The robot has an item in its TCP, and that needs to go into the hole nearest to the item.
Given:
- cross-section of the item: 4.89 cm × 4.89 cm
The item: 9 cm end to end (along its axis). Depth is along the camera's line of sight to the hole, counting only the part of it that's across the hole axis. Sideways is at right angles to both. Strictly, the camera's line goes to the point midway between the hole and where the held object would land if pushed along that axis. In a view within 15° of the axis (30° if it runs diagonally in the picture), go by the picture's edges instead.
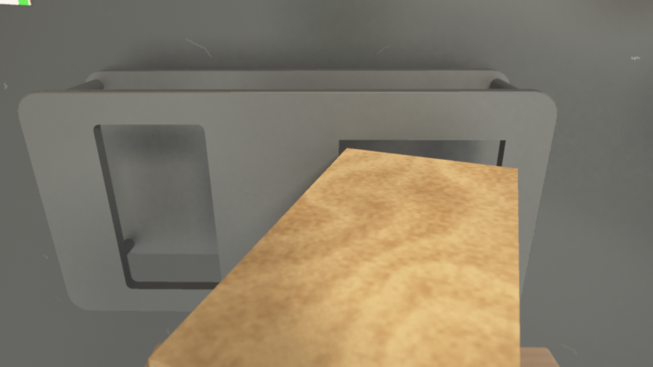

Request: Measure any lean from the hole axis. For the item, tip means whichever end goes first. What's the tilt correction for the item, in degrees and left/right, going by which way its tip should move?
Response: 19° left

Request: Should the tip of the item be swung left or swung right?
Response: It should be swung left.
